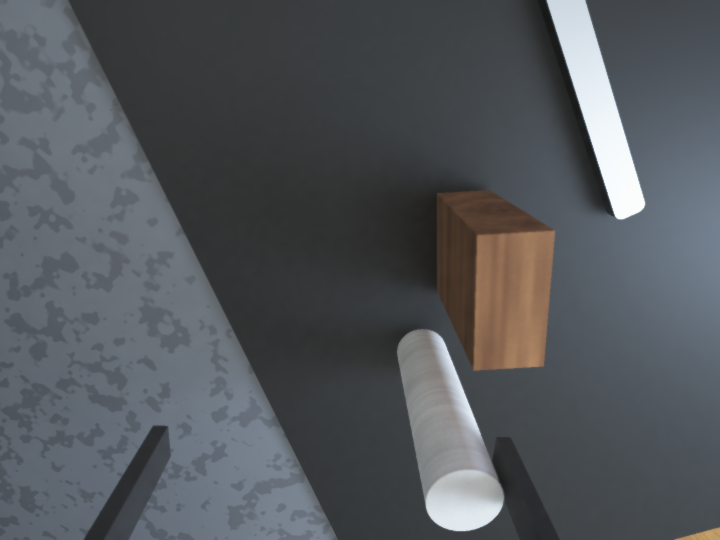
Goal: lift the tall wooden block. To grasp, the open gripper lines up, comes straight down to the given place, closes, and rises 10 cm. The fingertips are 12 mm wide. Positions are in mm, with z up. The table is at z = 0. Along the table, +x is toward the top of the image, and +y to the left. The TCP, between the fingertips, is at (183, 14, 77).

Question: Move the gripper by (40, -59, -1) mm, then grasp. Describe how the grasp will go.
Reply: The fingers miss it, and close on air.

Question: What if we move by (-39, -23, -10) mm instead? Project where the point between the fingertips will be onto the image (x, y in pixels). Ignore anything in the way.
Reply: (397, 508)

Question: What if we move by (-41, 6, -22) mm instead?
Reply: (323, 493)

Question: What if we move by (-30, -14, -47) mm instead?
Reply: (369, 428)

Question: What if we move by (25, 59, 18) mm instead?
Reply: (120, 416)
